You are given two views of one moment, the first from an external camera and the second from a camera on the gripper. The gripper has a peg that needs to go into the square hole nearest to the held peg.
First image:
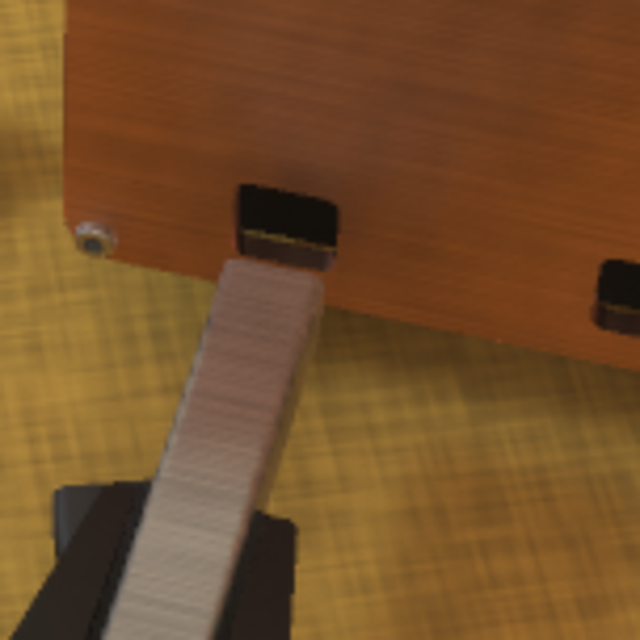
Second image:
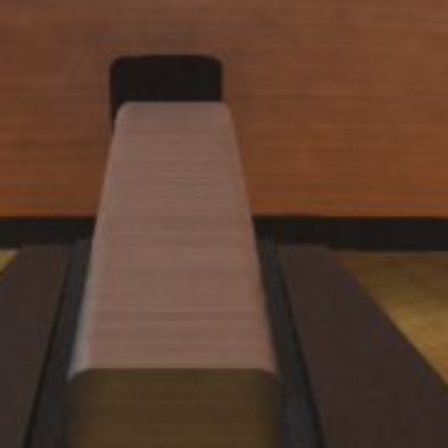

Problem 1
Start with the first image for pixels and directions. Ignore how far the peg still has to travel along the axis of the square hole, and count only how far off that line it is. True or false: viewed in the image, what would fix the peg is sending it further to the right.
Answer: False
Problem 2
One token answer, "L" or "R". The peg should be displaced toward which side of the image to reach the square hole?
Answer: L
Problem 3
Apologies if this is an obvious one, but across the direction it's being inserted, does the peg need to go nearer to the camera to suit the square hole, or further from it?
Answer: nearer
